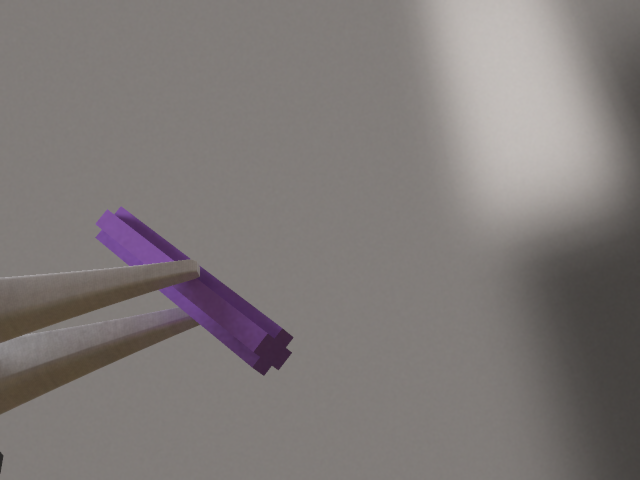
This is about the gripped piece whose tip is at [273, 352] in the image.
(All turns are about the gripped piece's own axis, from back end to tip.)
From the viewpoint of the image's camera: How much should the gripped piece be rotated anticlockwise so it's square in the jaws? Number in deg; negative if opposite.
-19
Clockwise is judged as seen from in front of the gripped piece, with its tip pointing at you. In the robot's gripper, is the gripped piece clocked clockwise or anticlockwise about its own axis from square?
Anticlockwise
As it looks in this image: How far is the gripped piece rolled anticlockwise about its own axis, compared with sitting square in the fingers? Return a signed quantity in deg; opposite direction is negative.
+19
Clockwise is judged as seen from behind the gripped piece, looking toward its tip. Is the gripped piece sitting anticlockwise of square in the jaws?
No
